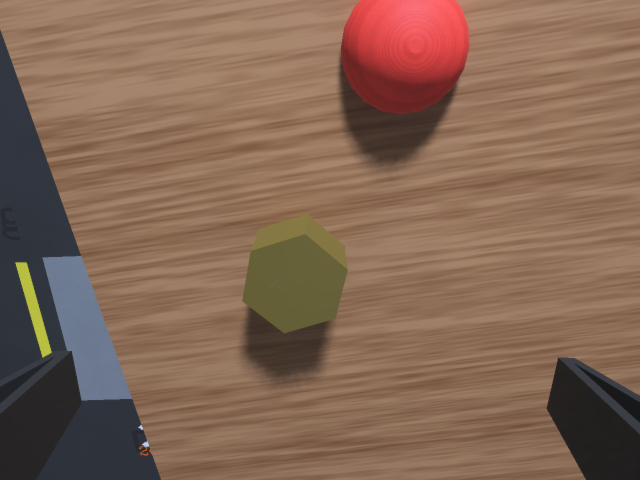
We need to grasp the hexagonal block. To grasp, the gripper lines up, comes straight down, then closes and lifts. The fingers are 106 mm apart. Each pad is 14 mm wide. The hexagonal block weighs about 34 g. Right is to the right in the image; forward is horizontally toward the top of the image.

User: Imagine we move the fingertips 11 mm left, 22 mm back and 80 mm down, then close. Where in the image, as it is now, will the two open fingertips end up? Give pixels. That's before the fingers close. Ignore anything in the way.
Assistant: [156, 299] and [420, 302]

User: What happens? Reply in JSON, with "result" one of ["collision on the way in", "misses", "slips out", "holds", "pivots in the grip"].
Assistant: {"result": "misses"}

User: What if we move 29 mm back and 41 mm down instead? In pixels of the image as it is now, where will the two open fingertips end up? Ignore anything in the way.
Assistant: [154, 373] and [478, 378]

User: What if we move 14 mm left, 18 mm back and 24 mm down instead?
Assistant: [81, 378] and [454, 383]

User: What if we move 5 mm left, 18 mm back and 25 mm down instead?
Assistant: [112, 375] and [481, 380]
